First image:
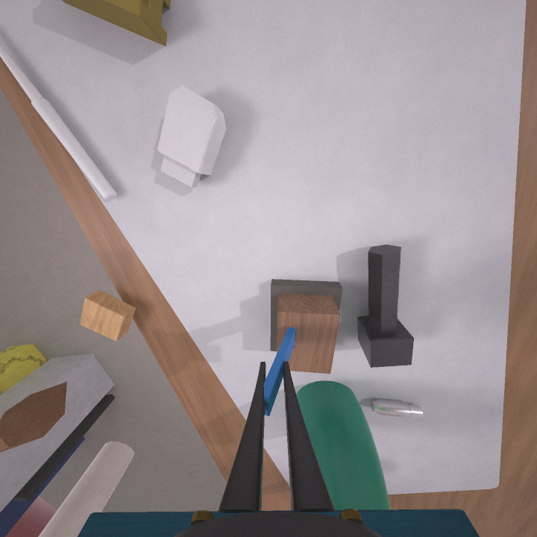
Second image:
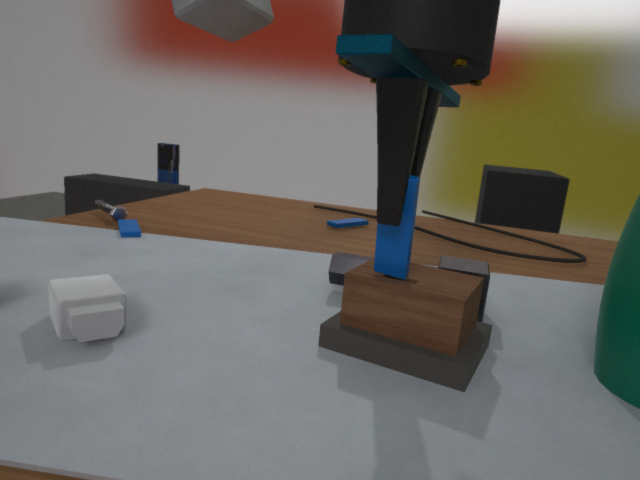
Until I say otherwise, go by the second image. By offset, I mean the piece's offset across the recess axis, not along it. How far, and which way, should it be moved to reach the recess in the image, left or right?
4.4 mm right
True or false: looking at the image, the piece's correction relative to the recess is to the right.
True
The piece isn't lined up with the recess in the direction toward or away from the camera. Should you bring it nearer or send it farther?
Nearer
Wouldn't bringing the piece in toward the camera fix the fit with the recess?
Yes
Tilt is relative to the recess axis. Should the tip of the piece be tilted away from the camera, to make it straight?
No
